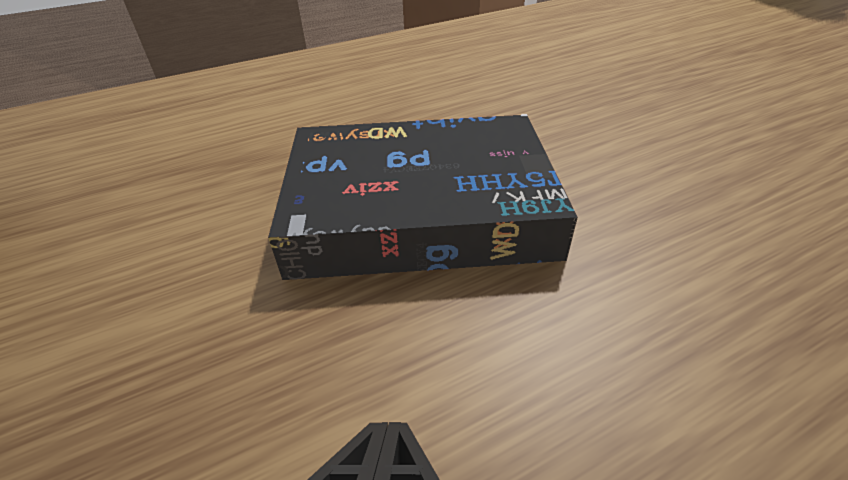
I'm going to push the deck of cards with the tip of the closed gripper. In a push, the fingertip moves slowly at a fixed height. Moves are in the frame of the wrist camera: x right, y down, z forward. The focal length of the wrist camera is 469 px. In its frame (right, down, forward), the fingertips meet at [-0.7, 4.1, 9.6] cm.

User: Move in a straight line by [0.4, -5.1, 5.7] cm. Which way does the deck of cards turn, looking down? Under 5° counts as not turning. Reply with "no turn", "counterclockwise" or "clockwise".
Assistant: no turn

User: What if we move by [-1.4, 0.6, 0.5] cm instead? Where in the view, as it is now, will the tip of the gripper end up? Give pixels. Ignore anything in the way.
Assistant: [326, 456]

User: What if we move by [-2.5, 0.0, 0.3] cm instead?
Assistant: [270, 432]

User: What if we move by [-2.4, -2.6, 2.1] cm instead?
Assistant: [298, 299]
